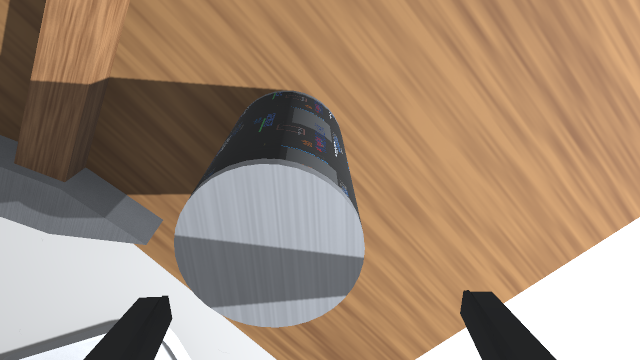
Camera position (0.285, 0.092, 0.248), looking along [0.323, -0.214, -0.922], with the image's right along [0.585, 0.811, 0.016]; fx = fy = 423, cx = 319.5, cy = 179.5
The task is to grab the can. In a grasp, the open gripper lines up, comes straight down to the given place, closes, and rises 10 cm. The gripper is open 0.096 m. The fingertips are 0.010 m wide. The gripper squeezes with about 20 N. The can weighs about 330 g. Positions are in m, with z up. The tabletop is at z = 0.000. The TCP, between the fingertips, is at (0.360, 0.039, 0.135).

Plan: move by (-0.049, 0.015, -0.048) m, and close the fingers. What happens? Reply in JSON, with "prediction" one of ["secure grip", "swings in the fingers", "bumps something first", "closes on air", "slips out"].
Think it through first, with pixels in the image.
Open fingertips: (147, 124) and (394, 121)
Their height above the table: 0.087 m
Way in: clear.
The fingers overlap it by 0.035 m from their tips.
They meet a corner or a slope.
That's too steep for friction to hold.
Answer: {"prediction": "slips out"}
